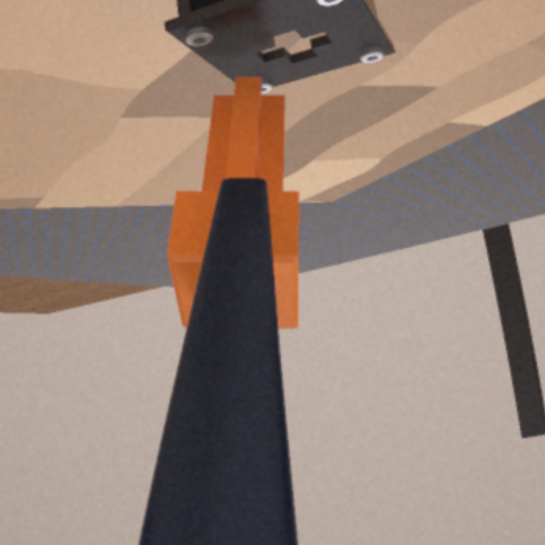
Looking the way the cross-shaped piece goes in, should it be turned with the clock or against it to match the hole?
Against it
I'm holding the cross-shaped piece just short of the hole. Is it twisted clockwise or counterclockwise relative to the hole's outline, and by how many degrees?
Clockwise, 22 degrees.
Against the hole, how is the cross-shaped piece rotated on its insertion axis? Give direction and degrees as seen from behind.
Clockwise 22°
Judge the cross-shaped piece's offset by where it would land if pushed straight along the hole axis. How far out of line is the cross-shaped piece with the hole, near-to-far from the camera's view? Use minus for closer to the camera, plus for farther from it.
+3 mm
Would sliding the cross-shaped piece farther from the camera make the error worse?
Yes
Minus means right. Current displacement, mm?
13 mm
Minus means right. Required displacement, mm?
-13 mm
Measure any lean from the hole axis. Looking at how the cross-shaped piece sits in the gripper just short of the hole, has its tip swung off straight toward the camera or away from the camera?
Its tip has swung 30° away from the camera.
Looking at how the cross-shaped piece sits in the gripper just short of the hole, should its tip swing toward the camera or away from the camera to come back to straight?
Its tip should swing 30° toward the camera.
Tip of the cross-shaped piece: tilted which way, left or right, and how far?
8° to the right
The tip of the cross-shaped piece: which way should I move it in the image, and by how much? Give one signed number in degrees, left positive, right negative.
8°
